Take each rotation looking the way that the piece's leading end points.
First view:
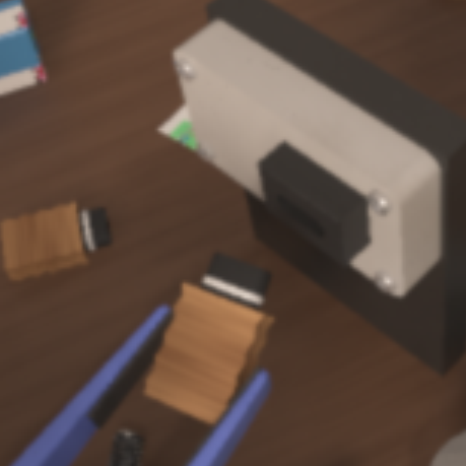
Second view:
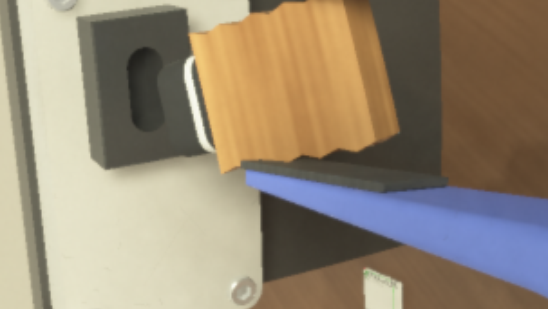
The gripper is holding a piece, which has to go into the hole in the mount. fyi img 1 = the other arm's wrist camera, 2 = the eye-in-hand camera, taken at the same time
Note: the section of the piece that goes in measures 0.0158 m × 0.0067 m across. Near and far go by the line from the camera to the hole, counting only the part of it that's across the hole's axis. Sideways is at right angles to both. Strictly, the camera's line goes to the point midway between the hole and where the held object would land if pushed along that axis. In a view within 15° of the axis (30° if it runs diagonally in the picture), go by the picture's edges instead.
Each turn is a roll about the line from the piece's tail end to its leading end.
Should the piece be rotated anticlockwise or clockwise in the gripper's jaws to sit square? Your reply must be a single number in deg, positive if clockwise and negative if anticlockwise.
+7
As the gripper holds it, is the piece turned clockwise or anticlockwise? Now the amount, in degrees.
anticlockwise, 7°
